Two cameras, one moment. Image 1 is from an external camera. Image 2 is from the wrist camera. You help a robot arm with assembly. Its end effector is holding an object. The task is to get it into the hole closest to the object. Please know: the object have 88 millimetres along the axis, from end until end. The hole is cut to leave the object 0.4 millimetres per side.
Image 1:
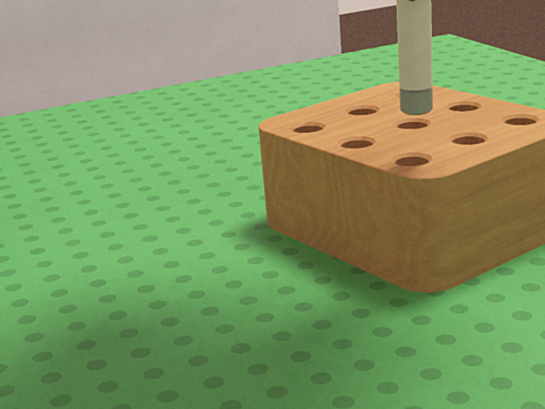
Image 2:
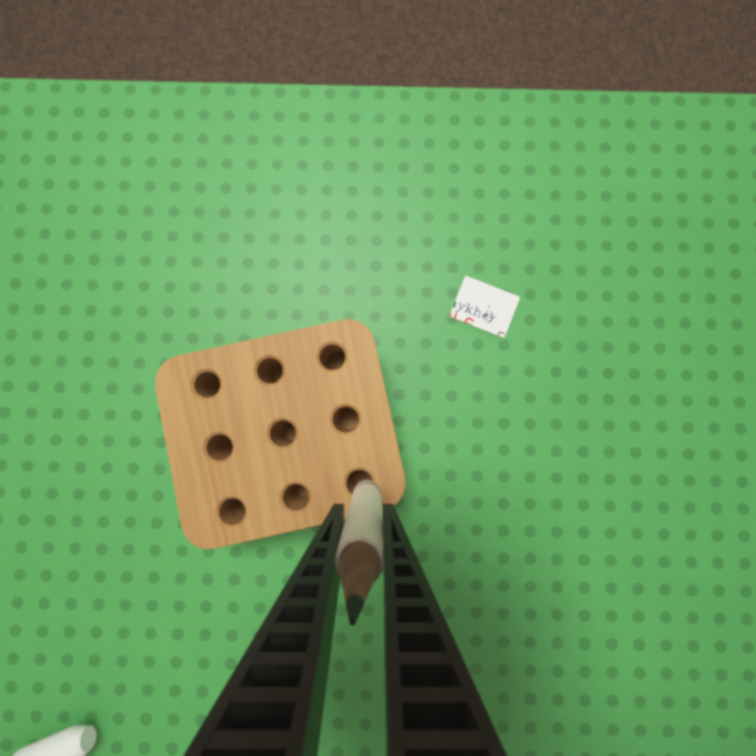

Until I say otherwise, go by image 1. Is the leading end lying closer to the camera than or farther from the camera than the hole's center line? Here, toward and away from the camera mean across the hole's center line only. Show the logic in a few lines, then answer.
Image 1: leading end at (416, 111), hole at (411, 159)
Image 2: leading end at (367, 493), hole at (359, 483)
Let g be the gap along the axis, d the offset away from image 1's camera, and s the offset to the right in image 1
s ≈ 2.1 mm
In image 1 it looks 15.7 mm out along the axis: 0.94 g + 0.34 d = 15.7
In image 2 it looks 3.9 mm across the axis (right is positive): -0.94 d + 0.33 s = 3.9
Solving: g = 17.9 mm, d = -3.4 mm
Final answer: closer

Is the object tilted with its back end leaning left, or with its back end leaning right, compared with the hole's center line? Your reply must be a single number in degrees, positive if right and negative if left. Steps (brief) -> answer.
Leading end at (416, 111)
30 mm back along its center line: (414, 21)
If it were straight, that would be at (414, 21)
The difference has a component of 0.0 px left
At about 3.16 px/mm, that's 0.0 / 3.16 = 0.0 mm
Its back end leans asin(0.0 / 30) = 0° that way
Final answer: 0

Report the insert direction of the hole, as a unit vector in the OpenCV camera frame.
[0.08, 0.92, 0.38]

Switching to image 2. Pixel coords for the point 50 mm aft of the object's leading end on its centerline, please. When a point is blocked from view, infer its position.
(362, 539)

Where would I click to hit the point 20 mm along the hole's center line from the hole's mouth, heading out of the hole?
(356, 494)

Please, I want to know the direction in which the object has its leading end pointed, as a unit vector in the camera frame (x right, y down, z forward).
[0.00, 0.06, 1.00]

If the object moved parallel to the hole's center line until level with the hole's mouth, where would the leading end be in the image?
(368, 483)

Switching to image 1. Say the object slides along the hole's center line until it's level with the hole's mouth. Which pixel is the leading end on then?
(418, 162)
